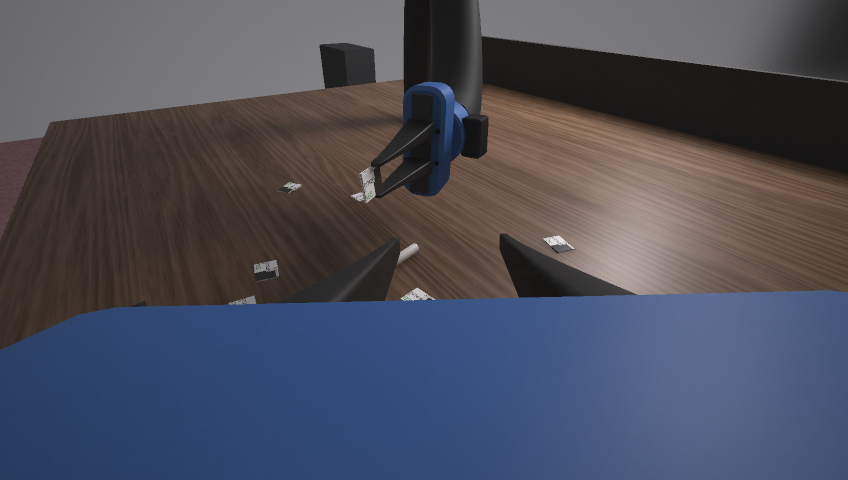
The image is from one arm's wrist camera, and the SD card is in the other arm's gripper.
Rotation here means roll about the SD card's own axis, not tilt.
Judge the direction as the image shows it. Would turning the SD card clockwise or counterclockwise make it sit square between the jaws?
clockwise
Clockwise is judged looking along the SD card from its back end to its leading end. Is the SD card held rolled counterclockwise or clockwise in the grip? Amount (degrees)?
clockwise, 8 degrees
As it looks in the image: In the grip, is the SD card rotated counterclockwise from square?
yes
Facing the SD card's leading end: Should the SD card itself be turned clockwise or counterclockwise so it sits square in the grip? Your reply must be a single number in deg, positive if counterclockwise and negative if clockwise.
-8
